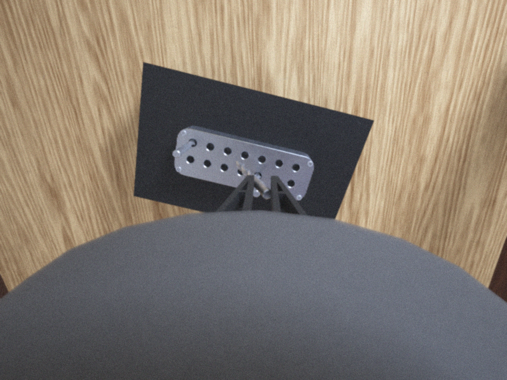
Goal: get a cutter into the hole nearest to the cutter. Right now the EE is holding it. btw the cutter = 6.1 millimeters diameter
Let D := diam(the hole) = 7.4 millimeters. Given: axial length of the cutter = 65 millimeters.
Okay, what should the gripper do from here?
Tilt the cutter's rear end 21 degrees left, pivoting on its leading end. Shift the cutter 1.6 mm right and 3.3 mm down in the image. Then push it straight in.
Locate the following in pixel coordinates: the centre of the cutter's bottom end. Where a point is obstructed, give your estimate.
(238, 163)
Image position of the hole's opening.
(244, 155)
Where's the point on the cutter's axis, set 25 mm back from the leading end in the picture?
(247, 173)
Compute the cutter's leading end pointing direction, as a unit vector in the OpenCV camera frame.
[-0.31, -0.36, 0.88]
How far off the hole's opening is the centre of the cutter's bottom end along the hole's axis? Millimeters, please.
Can't tell exactly when looking along the axis: roughly 21 to 48 mm. A side view would help.
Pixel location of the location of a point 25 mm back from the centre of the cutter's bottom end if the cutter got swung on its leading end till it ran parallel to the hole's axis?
(235, 173)
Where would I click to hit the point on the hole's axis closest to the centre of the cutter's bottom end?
(240, 167)
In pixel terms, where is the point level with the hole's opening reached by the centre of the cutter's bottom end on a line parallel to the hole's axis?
(243, 151)
